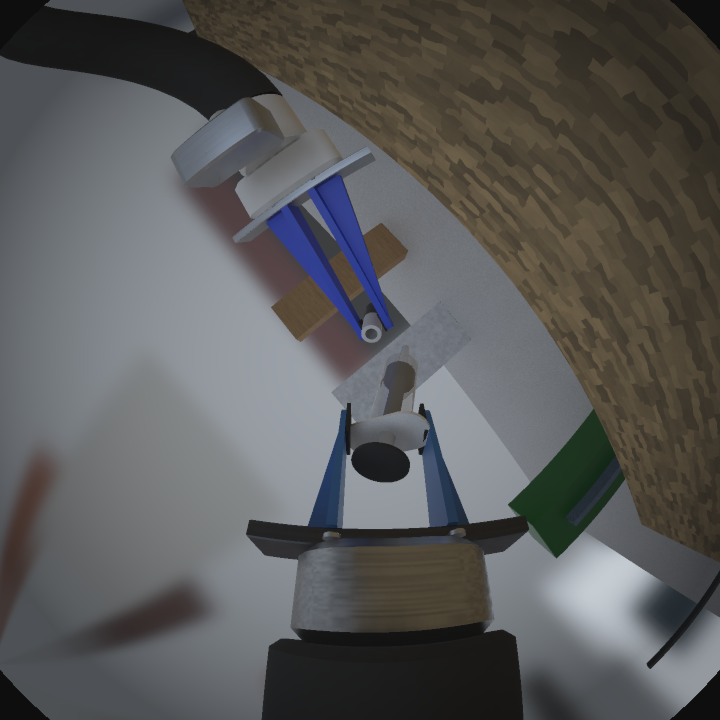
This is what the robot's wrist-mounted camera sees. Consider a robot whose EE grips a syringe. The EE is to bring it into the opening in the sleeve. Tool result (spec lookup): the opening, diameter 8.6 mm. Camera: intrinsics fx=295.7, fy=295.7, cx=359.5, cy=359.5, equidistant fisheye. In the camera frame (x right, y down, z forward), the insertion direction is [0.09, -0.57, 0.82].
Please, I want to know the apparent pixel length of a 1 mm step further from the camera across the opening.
1.3
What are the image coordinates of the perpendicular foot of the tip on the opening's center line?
(369,351)
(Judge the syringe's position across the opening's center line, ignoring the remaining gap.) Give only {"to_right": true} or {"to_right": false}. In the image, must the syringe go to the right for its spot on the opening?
{"to_right": false}
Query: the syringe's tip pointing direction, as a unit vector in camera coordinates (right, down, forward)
[0.23, -0.51, 0.83]
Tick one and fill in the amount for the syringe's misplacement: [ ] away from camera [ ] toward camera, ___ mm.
Toward camera, 3 mm
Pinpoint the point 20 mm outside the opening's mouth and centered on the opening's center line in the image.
(369,349)
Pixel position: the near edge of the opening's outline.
(371,328)
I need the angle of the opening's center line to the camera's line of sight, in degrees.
30°
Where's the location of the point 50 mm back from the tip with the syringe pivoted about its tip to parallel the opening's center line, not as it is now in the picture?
(409,403)
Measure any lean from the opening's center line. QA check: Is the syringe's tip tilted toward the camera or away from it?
The tip is tilted 4° away from the camera.
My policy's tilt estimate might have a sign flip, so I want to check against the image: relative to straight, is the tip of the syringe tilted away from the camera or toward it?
The tip is tilted away from the camera.
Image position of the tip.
(405,348)
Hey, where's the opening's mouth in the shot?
(371,334)
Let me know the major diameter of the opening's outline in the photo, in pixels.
12 px
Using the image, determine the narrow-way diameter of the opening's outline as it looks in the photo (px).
11 px
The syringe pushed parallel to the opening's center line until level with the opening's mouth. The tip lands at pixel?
(404,330)
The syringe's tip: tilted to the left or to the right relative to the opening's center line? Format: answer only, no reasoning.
right
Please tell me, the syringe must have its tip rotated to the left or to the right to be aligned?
To the left.
